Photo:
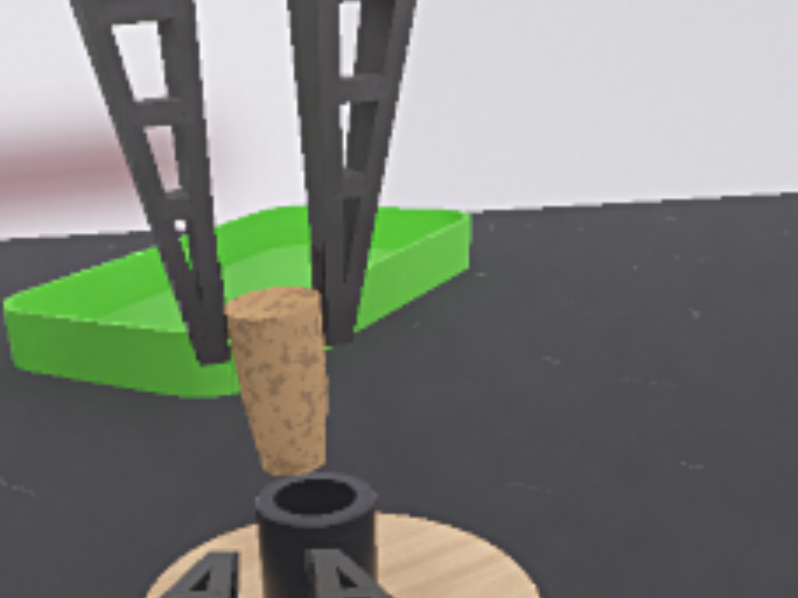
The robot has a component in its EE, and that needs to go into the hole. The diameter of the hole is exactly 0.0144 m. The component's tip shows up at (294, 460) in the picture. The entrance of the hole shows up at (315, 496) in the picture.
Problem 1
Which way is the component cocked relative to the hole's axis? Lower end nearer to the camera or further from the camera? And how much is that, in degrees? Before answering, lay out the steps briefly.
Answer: Lower end at (294, 460)
20 mm back along its center line: (278, 348)
If it were straight, that would be at (286, 344)
The difference has a component of 2.1 px nearer to the camera
At about 1.91 px/mm, that's 2.1 / 1.91 = 1.1 mm
Its top leans asin(1.1 / 20) = 3° that way, so its lower end points further from the camera
=> 3 deg further

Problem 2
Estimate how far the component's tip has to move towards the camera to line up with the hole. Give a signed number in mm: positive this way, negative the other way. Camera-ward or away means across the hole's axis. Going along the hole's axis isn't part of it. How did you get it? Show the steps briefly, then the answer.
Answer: Lower end at (294, 460), hole at (315, 496)
Gap along the axis ≈ 7.7 mm
Pushed straight in, it lands at (296, 501)
Its miss has a component of 4.2 px nearer to the camera
Scale that way ≈ 2.55 px/mm
Offset = 4.2 / 2.55 = 1.6 mm
=> -1.6

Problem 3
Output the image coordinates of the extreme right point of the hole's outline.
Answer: (356, 494)

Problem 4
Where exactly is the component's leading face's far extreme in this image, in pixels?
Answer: (293, 446)

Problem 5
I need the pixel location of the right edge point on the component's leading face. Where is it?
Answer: (325, 456)

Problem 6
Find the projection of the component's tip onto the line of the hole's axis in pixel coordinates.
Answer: (312, 455)
